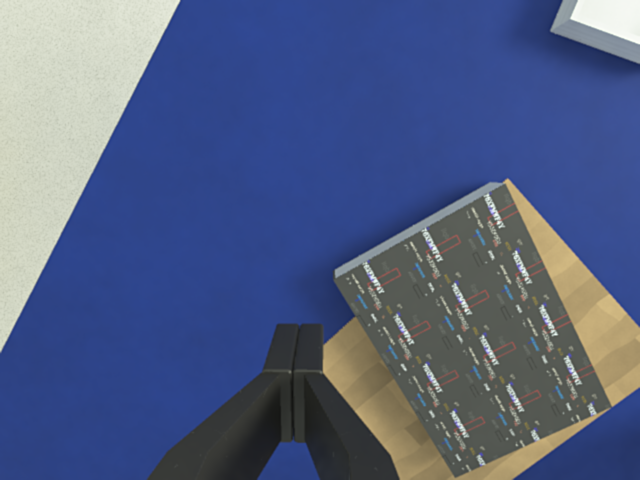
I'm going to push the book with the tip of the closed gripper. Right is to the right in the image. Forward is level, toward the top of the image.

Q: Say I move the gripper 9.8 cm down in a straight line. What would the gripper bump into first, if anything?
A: Nothing
